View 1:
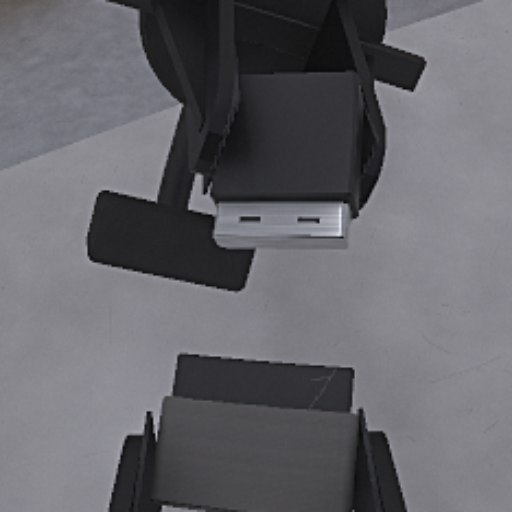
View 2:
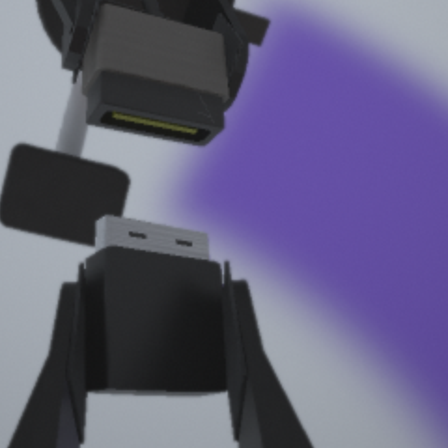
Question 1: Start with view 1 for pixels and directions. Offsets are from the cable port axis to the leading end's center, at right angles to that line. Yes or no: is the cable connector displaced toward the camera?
Yes

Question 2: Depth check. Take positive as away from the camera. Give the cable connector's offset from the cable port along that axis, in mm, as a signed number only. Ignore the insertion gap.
-2.3

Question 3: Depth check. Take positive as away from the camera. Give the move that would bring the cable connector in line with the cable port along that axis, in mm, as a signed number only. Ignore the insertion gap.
+2.3
